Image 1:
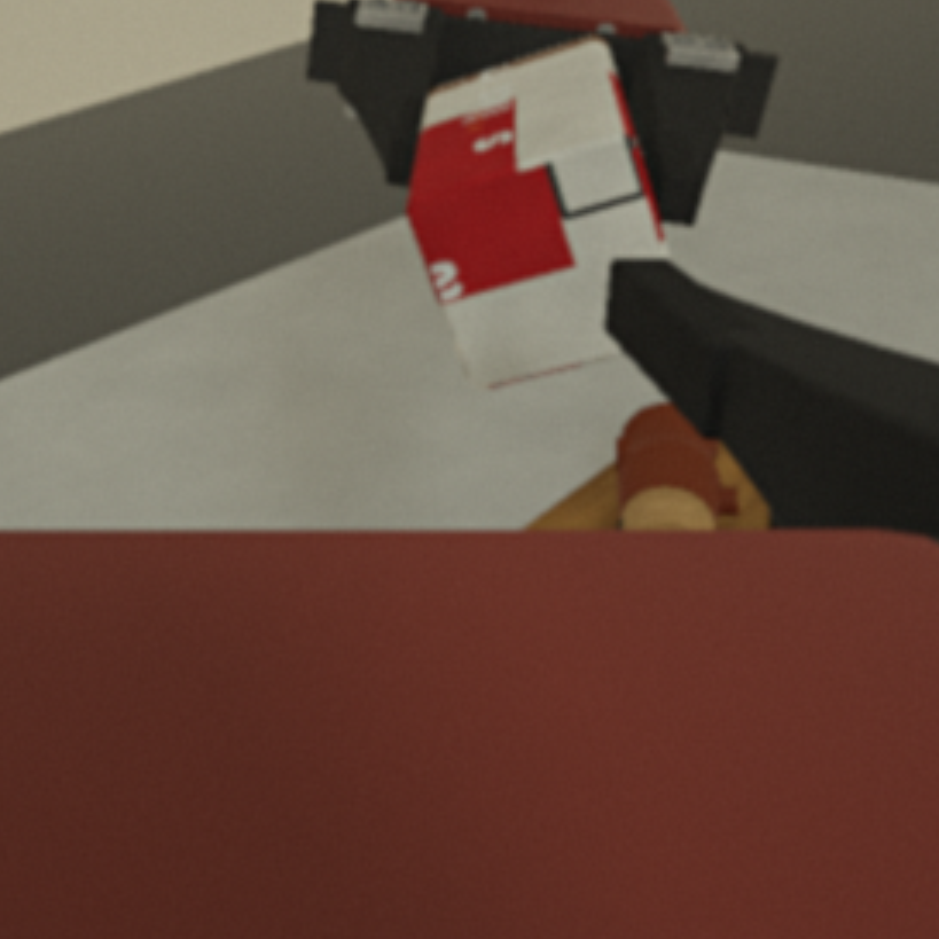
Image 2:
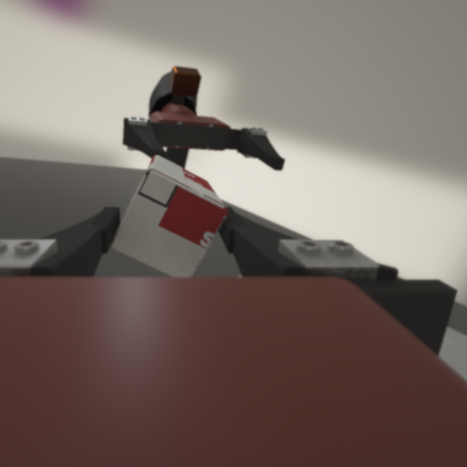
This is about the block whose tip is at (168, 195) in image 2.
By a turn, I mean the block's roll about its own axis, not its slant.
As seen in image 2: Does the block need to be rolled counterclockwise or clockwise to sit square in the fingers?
counterclockwise
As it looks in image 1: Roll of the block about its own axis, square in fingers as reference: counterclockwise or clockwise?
counterclockwise
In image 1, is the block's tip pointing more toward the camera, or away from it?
toward
